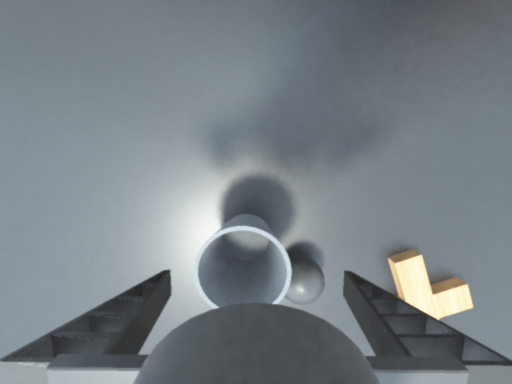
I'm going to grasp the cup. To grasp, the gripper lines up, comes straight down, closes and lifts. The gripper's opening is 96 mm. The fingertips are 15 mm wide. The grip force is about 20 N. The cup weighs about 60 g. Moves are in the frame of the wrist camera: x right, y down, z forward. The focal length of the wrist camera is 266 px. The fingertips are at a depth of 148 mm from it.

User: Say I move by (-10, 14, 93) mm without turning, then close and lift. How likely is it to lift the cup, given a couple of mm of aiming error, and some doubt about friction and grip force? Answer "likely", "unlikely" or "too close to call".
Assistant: likely

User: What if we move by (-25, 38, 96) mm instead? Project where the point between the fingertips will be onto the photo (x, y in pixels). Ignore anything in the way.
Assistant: (229, 289)

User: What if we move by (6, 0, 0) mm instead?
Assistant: (267, 282)

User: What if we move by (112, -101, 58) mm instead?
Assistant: (401, 126)
